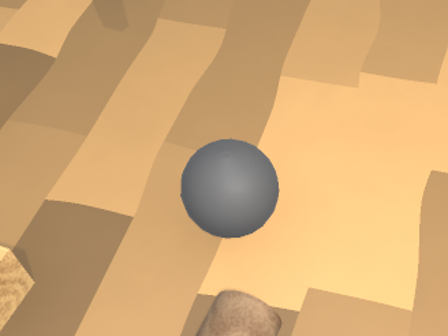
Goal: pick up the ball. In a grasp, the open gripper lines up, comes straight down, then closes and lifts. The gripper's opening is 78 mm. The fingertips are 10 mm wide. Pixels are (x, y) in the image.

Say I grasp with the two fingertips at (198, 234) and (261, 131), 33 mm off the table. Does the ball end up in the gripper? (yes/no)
yes
